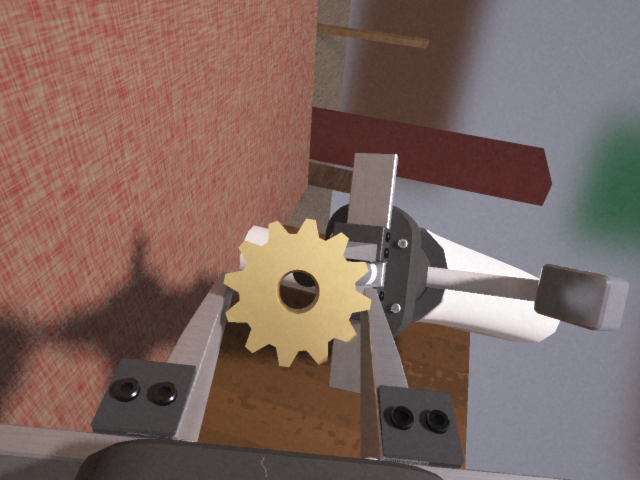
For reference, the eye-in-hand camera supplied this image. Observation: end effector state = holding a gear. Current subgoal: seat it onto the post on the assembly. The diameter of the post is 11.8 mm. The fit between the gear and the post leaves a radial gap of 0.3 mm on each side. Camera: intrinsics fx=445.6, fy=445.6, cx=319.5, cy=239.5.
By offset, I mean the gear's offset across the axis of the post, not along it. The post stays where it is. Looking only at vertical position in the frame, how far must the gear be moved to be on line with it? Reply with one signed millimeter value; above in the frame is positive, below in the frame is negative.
+6.8 mm
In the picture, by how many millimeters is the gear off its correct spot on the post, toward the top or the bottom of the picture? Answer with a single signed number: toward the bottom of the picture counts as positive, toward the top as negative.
+6.8 mm
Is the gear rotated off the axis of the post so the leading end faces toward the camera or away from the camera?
away
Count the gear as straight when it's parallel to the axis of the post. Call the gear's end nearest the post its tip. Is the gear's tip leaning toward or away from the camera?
It's leaning away from the camera.
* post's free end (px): (307, 270)
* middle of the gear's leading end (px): (297, 290)
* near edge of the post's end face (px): (323, 269)
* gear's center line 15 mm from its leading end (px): (297, 291)
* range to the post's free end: 15.9 cm
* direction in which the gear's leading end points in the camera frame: [-0.05, 0.10, 0.99]
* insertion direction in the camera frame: [0.33, 0.07, 0.94]
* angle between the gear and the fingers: 45 degrees
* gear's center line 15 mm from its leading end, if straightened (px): (279, 292)
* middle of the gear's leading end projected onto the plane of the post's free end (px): (307, 289)
